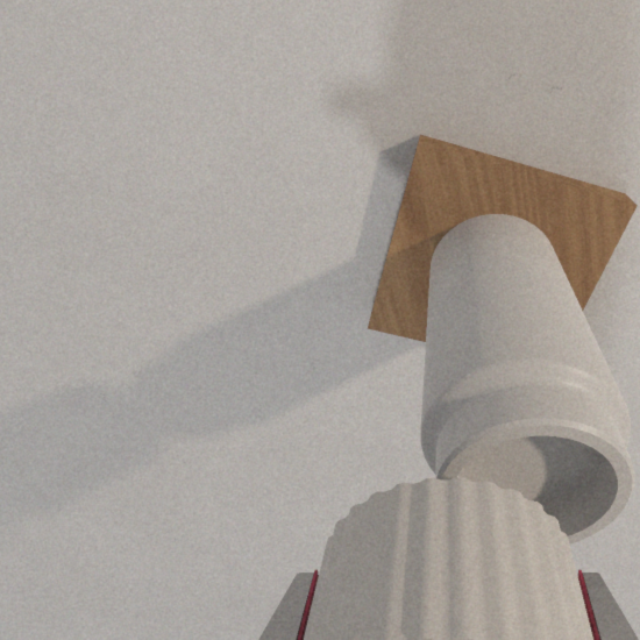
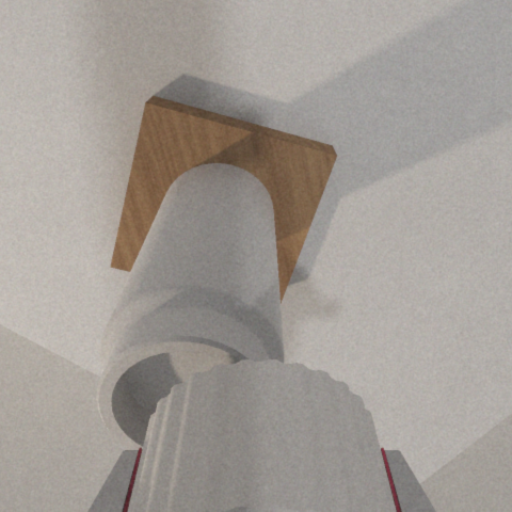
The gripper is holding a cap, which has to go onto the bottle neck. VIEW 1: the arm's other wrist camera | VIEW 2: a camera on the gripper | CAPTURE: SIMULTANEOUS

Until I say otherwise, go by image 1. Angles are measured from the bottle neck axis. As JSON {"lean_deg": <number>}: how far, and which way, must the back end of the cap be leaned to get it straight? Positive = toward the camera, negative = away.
{"lean_deg": -3}
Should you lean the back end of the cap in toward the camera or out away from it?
away
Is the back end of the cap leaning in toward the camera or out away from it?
toward
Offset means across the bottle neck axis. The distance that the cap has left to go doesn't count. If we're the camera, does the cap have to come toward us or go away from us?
toward us
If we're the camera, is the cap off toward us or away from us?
away from us
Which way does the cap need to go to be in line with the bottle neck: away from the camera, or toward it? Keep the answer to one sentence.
It needs to go toward the camera.
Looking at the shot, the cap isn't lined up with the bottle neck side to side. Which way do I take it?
Right
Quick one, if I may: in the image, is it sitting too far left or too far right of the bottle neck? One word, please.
left
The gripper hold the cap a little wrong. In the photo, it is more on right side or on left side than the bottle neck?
Left side
